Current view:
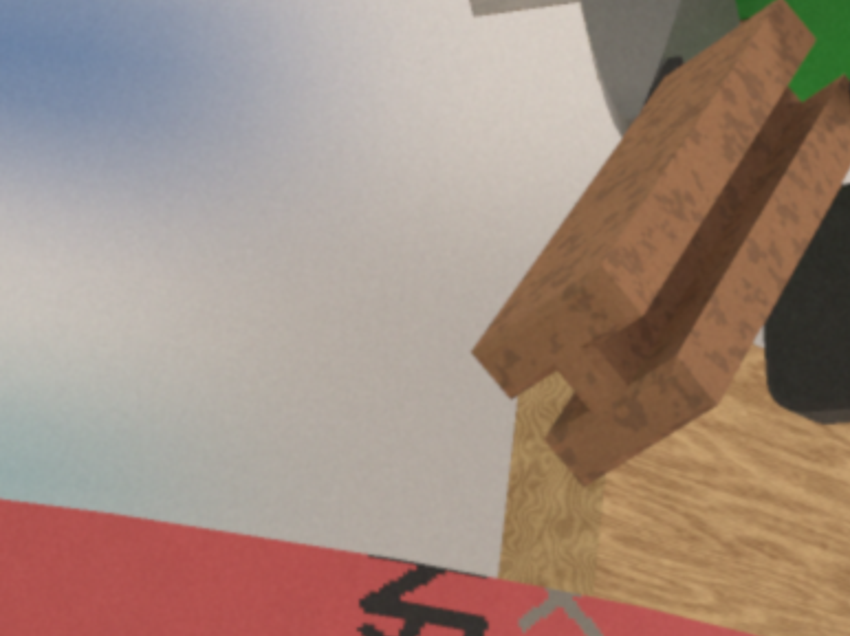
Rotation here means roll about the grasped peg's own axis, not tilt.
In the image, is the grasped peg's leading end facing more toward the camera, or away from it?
toward
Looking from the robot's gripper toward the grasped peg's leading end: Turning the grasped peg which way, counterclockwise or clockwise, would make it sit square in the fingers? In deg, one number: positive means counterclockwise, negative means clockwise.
28.2
